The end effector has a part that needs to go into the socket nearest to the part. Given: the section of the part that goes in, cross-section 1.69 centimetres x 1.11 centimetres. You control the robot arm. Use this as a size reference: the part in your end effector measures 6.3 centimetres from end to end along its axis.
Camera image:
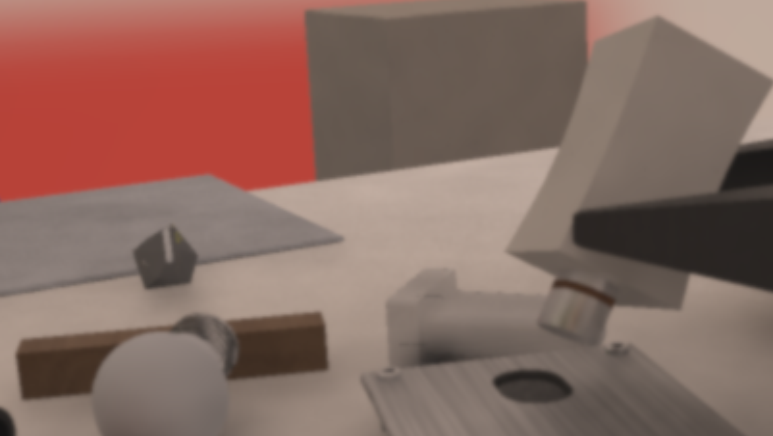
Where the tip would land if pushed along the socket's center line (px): (566, 378)

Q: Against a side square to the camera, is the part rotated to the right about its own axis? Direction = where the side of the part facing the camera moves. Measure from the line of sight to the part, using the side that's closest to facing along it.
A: Yes
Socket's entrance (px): (532, 385)
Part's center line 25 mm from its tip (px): (612, 224)

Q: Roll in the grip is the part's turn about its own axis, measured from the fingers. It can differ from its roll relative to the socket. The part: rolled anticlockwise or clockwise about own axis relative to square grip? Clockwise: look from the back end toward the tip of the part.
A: Anticlockwise
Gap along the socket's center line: 9.7 mm

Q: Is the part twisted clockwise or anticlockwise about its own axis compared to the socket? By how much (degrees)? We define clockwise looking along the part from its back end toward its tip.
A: Anticlockwise, 2°
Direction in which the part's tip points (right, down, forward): [-0.40, 0.91, -0.08]
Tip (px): (565, 334)

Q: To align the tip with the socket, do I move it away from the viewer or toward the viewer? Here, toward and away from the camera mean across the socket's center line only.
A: Toward

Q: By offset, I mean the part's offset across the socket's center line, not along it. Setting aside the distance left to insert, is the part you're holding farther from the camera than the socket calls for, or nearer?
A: Farther
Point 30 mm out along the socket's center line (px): (529, 244)

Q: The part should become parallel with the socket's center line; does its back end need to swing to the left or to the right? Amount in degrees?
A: Left, 24°

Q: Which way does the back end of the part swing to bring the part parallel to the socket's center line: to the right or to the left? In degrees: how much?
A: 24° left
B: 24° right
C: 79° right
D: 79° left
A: A

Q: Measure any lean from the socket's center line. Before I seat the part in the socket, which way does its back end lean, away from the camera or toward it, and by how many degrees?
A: Away from the camera, by 25 degrees.
